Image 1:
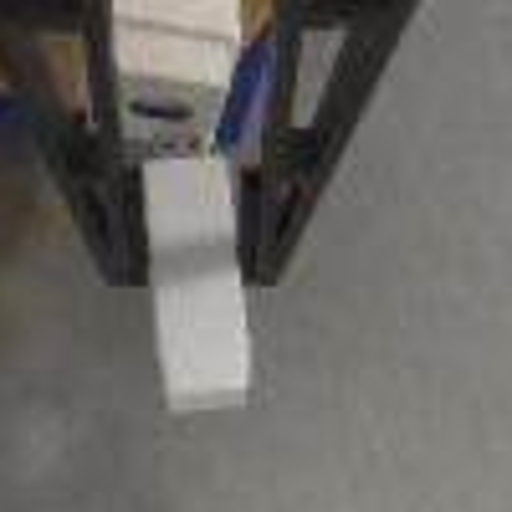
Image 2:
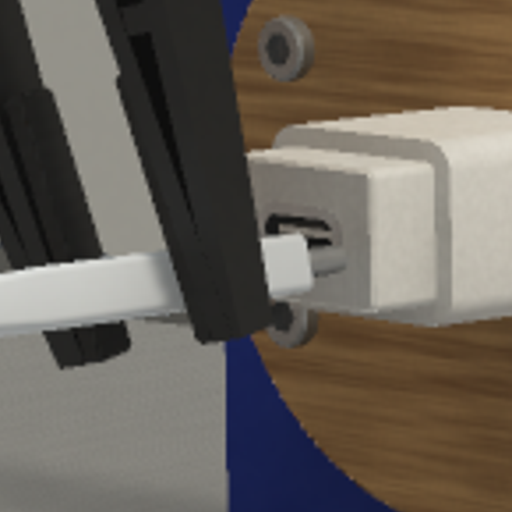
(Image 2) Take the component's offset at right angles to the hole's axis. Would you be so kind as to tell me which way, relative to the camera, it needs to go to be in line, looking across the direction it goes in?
Away from the camera
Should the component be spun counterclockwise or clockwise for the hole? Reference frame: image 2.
Clockwise
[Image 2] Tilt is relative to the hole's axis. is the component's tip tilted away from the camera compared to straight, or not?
yes
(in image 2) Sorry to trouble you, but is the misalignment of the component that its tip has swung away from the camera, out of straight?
Yes
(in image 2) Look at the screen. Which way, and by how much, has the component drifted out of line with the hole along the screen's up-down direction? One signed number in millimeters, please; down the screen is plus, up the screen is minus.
+2.9 mm
